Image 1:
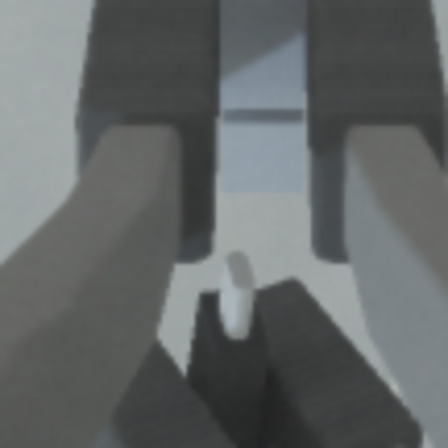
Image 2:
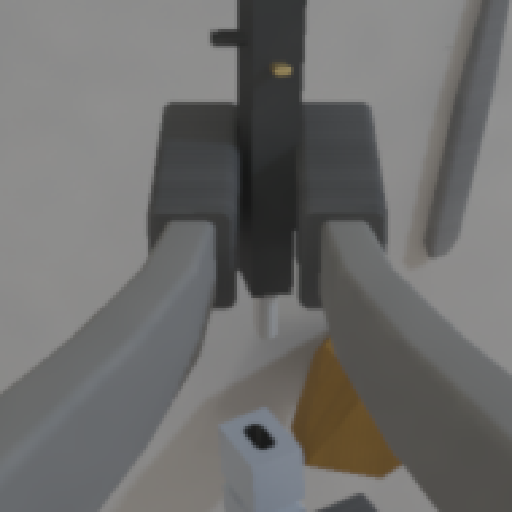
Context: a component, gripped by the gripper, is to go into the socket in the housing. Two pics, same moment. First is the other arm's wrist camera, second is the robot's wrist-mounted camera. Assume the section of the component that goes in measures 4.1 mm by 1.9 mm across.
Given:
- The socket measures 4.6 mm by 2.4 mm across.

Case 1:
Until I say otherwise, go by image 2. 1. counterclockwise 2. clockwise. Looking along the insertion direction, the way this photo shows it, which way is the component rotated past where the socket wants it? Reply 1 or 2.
2

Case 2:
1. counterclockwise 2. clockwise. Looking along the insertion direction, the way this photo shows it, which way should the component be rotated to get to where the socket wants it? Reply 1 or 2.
1

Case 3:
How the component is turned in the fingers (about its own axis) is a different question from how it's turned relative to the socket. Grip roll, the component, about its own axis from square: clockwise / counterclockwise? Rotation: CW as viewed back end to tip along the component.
Counterclockwise
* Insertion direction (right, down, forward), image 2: [0.06, 0.95, 0.30]
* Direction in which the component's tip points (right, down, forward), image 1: [0.11, -0.84, -0.52]
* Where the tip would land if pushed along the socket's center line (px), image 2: (270, 427)
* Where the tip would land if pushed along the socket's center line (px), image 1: (239, 147)

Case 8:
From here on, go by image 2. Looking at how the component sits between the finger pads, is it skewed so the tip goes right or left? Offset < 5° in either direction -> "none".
none

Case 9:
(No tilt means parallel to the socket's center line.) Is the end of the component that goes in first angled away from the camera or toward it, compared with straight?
toward

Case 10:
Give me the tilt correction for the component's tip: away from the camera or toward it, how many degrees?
Away from the camera, 5°
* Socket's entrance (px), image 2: (259, 436)
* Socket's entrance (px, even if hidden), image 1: (262, 153)

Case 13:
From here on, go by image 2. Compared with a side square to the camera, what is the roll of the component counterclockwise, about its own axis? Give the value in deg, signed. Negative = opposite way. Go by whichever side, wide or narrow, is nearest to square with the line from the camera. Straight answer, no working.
14
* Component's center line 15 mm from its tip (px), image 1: (222, 400)

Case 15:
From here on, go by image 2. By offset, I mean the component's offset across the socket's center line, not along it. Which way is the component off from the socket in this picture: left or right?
right

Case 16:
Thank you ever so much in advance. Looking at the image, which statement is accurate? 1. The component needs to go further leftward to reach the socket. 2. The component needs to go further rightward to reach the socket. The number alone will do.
1
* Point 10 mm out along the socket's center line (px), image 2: (254, 356)
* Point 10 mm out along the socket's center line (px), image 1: (262, 255)

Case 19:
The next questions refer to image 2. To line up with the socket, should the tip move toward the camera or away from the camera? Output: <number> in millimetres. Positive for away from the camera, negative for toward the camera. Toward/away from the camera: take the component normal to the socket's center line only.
-1.3

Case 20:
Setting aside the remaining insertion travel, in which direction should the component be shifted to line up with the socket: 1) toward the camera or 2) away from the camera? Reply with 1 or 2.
1
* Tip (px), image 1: (240, 270)
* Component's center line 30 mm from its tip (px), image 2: (269, 54)

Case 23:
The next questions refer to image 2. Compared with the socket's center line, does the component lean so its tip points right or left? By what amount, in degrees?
Left, 4°

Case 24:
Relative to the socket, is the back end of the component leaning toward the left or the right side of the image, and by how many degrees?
Toward the right side, 4 degrees
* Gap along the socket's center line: 12.2 mm
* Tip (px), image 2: (264, 329)
